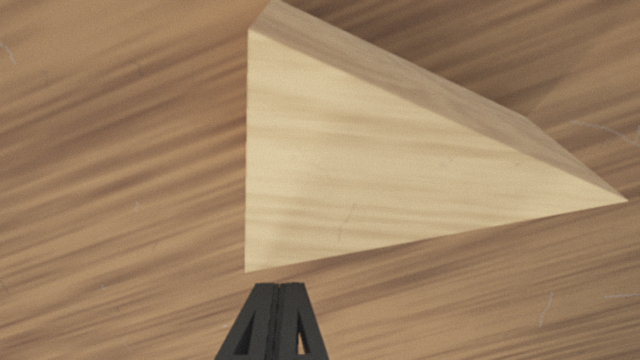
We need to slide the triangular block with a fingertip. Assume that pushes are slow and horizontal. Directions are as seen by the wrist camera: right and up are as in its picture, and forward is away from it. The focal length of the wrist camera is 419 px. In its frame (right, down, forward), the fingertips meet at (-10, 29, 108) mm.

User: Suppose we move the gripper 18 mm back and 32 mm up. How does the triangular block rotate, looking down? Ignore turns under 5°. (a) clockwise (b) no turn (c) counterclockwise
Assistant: a

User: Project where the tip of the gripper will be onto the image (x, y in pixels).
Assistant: (272, 168)

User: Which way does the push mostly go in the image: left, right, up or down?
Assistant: up

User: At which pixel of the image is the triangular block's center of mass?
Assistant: (365, 133)

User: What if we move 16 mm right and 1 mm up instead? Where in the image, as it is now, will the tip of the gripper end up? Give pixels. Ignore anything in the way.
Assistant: (341, 288)

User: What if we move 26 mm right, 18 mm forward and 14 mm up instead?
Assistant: (372, 232)

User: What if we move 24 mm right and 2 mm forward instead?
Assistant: (371, 291)
